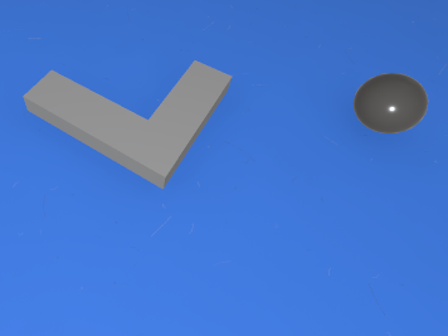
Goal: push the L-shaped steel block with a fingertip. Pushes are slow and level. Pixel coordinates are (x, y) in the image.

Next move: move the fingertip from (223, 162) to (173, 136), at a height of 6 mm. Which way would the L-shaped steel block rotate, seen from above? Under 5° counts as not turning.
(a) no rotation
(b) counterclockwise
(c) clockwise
a
